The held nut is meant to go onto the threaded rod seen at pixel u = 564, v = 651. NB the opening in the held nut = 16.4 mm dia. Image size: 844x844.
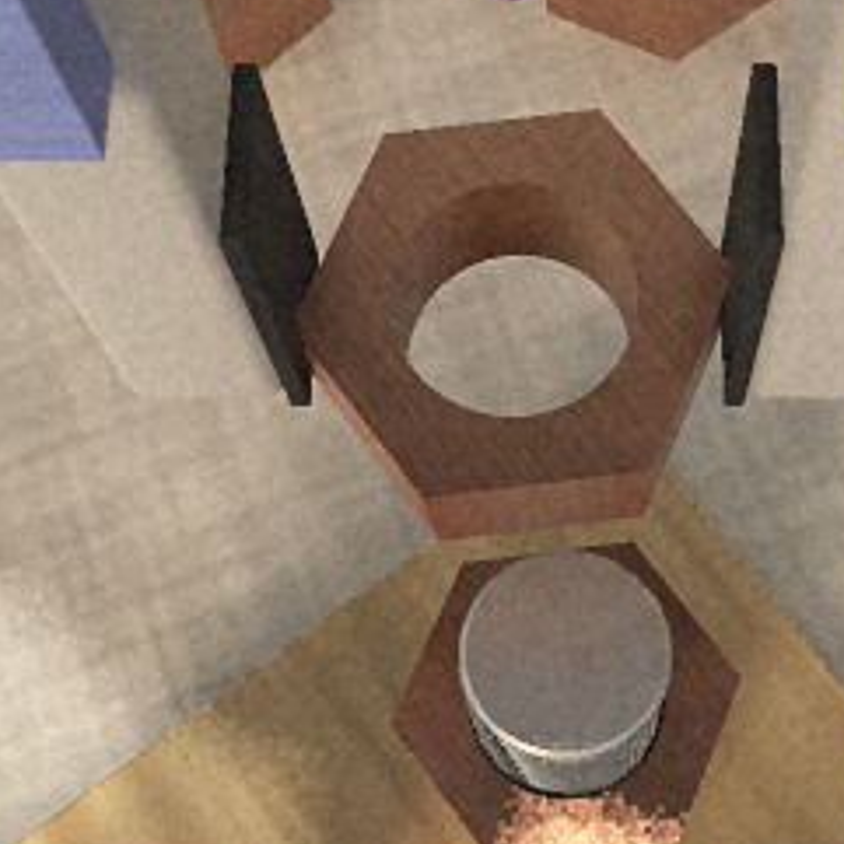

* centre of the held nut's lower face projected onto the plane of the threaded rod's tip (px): (522, 385)
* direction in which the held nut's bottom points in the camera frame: [0.00, 0.29, 0.96]
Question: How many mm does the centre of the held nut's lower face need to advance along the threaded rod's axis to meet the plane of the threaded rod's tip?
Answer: Unclear from nearly end-on: roughly 0 to 9 mm. A side view would settle it.
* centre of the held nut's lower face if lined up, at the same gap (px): (564, 635)
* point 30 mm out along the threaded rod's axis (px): (561, 548)
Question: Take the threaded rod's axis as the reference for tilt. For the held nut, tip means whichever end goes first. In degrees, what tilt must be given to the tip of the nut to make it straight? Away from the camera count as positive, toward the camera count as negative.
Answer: -3°
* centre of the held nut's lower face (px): (519, 359)
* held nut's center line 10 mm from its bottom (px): (515, 315)
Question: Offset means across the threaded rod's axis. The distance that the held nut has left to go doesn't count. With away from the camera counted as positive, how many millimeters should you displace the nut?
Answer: -21 mm
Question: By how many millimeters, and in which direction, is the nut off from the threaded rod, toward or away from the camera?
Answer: 21 mm away from the camera
